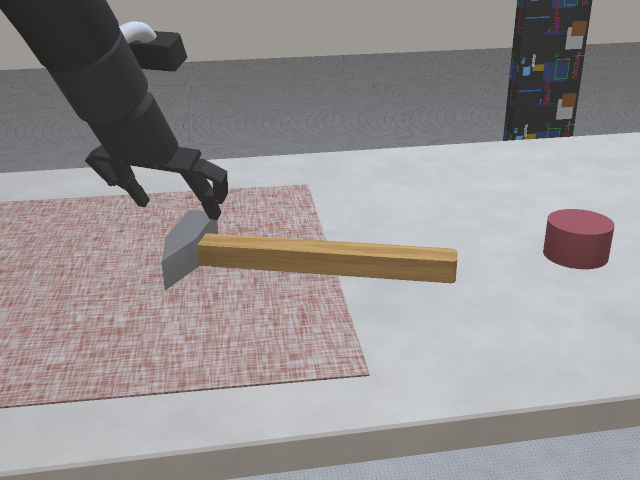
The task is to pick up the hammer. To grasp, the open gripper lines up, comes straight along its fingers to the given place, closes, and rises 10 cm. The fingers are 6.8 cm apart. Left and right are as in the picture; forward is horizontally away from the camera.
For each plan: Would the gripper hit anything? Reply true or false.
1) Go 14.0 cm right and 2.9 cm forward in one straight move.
false
